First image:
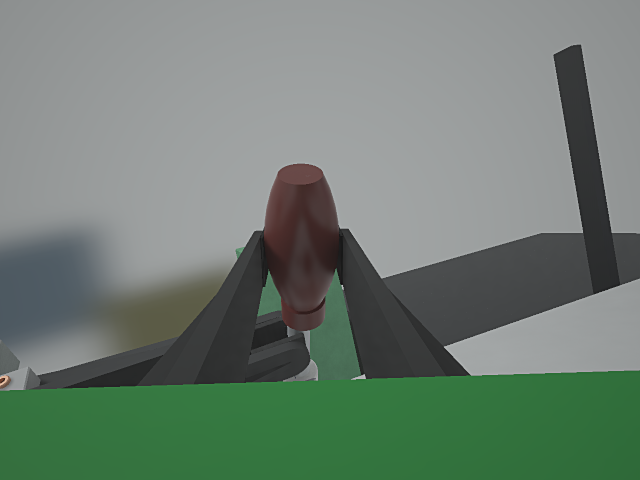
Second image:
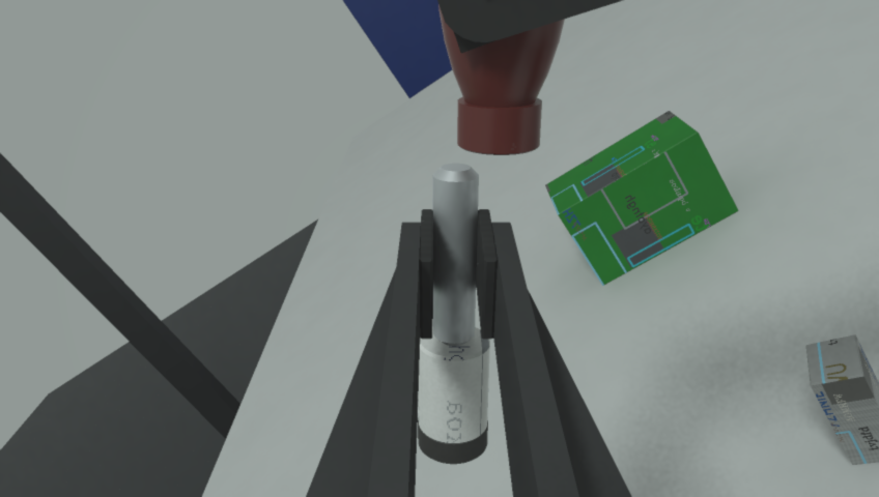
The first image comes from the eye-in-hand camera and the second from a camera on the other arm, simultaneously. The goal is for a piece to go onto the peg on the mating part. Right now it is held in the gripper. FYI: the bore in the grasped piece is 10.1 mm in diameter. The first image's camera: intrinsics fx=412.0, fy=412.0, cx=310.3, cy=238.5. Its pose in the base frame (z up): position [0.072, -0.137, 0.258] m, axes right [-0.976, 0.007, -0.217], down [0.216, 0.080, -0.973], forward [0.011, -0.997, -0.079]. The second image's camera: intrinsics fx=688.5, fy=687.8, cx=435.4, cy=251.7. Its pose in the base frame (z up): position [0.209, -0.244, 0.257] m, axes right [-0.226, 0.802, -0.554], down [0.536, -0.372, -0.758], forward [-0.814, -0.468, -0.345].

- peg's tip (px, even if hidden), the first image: (297, 308)
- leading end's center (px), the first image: (303, 314)
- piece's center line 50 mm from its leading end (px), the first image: (300, 201)
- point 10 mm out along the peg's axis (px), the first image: (297, 290)
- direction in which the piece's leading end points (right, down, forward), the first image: [0.01, 0.81, 0.59]
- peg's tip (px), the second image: (456, 167)
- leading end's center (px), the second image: (498, 144)
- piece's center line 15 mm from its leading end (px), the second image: (500, 68)
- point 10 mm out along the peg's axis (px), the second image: (456, 118)
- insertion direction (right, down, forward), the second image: [0.00, 0.92, 0.39]
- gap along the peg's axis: 4.7 mm
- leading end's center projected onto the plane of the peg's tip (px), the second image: (497, 167)
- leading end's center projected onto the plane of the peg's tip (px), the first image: (303, 323)
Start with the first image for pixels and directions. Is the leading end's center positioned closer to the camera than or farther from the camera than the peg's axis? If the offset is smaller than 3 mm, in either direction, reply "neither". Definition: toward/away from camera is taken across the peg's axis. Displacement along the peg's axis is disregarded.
closer
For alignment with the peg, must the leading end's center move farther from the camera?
yes
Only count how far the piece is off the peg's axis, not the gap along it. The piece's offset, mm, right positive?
2.2 mm
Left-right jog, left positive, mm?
2.2 mm
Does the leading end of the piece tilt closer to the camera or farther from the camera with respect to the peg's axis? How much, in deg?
0°
